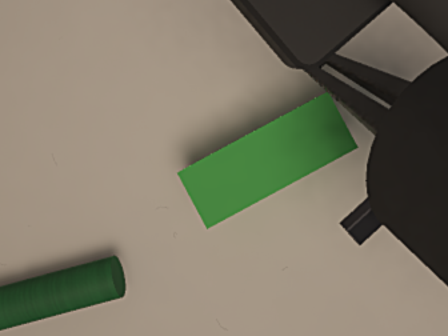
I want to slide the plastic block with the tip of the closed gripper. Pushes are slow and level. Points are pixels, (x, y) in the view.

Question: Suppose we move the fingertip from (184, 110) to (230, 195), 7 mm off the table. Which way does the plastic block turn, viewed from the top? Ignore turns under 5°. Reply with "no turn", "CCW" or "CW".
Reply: CCW
